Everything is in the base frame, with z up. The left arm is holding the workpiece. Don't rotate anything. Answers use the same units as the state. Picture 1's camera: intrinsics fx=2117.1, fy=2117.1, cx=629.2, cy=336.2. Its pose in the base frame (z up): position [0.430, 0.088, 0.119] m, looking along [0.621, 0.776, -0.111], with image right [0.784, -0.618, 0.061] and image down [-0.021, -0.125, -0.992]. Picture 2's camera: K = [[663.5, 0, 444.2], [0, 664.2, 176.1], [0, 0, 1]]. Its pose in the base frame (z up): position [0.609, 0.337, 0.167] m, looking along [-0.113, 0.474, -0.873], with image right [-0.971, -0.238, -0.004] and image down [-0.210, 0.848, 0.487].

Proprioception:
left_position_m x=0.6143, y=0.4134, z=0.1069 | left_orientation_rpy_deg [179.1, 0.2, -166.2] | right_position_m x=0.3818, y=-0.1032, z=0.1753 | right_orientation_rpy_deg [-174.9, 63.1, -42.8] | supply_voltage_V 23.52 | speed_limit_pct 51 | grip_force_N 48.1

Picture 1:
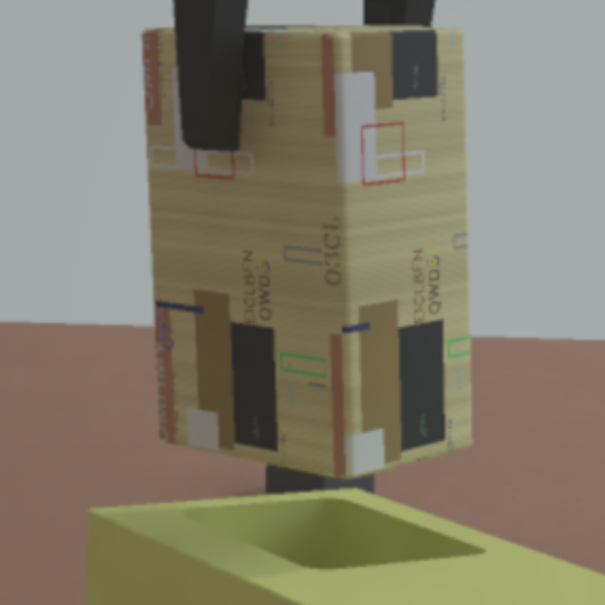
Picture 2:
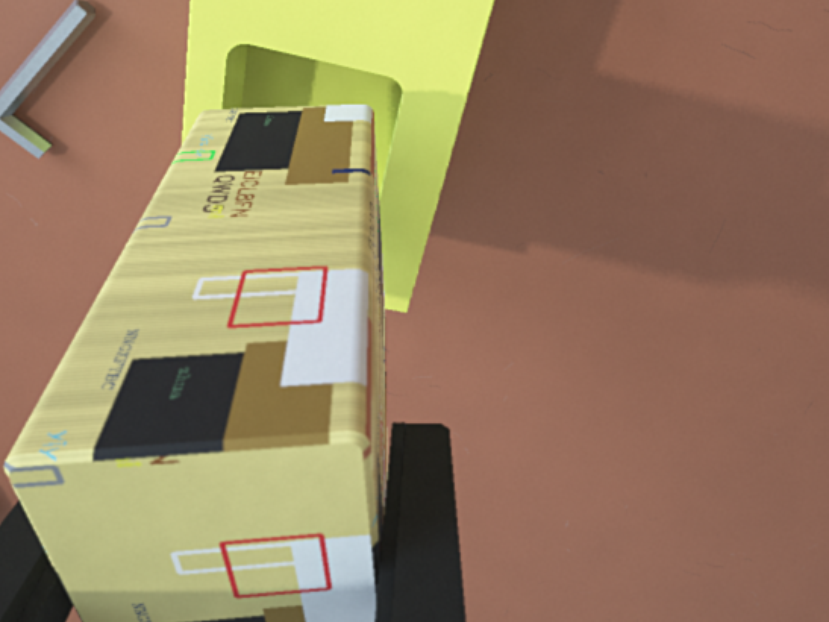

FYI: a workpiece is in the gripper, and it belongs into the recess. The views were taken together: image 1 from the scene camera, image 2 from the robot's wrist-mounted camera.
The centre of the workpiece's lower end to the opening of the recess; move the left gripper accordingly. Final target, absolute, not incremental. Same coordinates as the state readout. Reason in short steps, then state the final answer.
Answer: Now at x=0.6143, y=0.4134, z=0.1069
Move by x=0.0032, y=-0.0006, z=-0.0159
x: 0.6143 + 0.0032 = 0.6175
y: 0.4134 - 0.0006 = 0.4128
z: 0.1069 - 0.0159 = 0.0910
Final answer: x=0.6175, y=0.4128, z=0.0910
